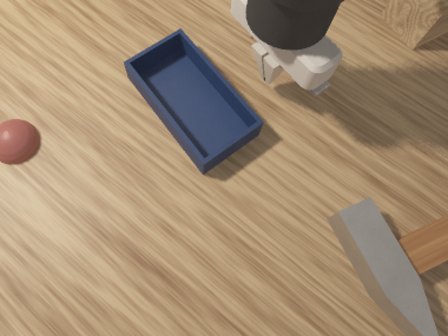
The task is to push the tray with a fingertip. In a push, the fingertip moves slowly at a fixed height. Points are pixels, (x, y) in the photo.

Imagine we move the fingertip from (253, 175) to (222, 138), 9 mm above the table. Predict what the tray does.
It slides along with almost no turn.
